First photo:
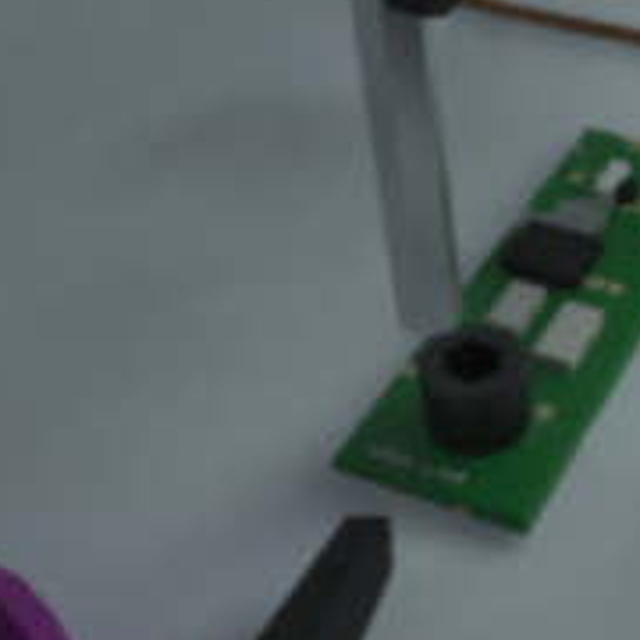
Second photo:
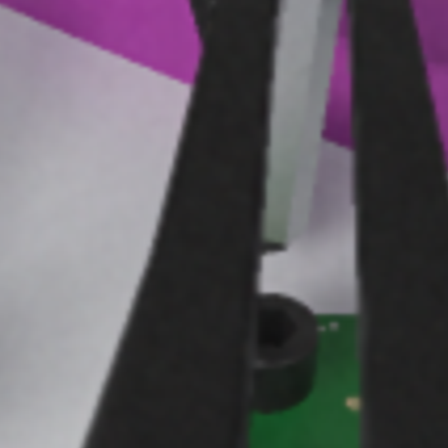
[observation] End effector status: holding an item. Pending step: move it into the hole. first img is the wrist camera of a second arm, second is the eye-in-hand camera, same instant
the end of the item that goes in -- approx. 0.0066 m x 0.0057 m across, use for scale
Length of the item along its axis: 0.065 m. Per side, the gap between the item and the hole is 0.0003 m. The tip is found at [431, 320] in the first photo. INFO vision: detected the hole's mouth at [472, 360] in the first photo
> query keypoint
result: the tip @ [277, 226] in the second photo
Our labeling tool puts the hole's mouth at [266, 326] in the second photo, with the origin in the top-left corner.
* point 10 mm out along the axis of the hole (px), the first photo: [465, 289]
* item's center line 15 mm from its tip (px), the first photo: [414, 186]
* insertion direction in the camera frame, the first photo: [0.00, 0.68, 0.73]
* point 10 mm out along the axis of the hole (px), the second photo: [270, 265]
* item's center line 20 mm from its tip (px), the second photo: [295, 97]
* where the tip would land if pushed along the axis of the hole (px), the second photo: [273, 290]
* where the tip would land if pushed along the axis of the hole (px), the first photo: [441, 396]

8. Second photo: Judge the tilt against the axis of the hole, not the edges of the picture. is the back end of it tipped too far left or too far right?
right

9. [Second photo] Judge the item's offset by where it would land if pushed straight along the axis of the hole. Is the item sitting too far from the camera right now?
Yes

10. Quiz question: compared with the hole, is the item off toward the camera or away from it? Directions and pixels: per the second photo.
Away from it

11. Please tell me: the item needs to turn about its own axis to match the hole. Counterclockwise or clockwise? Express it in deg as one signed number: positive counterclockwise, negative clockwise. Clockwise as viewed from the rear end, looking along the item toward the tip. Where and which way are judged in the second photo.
13

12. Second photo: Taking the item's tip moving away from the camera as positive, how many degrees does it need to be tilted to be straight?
-5°

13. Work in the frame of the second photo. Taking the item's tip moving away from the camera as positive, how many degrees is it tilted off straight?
5°

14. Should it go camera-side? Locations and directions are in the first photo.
No.

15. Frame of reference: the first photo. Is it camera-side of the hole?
Yes.
